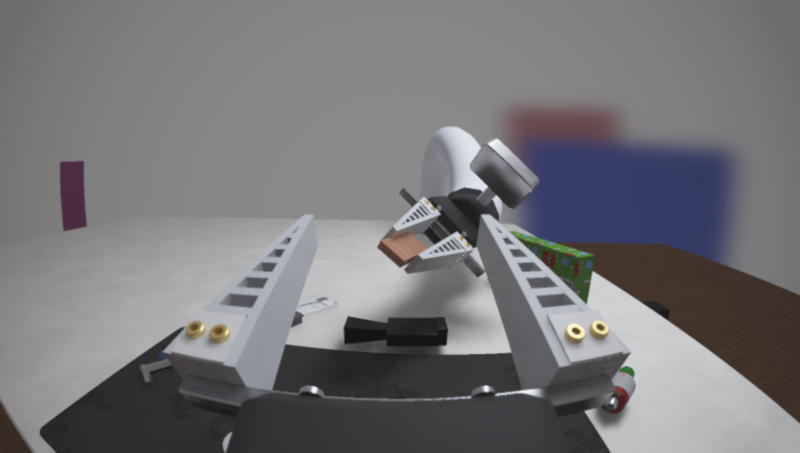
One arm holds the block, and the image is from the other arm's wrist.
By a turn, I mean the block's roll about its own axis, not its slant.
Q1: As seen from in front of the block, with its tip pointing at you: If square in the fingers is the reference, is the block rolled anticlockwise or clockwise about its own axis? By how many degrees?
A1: anticlockwise, 9 degrees
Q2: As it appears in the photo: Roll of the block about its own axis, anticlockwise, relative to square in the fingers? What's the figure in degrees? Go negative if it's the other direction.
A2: 9
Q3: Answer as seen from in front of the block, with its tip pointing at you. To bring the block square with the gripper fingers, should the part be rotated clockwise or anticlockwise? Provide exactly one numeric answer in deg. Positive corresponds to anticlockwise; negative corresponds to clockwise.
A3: -9
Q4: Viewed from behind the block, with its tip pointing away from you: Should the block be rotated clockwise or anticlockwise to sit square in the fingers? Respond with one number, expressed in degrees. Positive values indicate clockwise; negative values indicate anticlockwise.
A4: -9
